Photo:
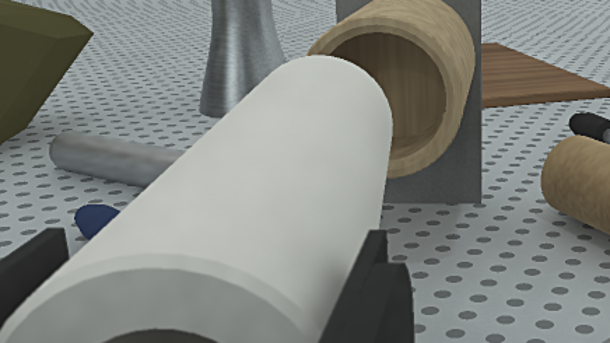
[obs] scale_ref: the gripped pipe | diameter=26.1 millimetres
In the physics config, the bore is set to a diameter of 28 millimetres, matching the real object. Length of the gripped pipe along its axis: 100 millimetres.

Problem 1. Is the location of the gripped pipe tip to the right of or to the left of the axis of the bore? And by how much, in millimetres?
left, 7 mm
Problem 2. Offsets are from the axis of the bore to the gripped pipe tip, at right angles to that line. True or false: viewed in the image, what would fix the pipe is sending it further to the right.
True
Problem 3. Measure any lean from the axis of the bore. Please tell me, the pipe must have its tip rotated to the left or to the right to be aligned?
To the right.
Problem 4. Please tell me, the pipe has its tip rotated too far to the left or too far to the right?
Too far to the left.
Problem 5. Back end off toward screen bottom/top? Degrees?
Toward screen top, 2°
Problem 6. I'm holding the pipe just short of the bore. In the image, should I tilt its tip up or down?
Up
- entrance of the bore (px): [379, 99]
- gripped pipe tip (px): [321, 125]
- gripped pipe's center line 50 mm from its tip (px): [278, 209]
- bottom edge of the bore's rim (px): [383, 162]
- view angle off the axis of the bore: 15°
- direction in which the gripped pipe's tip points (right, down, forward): [-0.11, -0.27, 0.96]
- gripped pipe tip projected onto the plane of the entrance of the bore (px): [345, 98]
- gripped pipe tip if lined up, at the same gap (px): [360, 126]
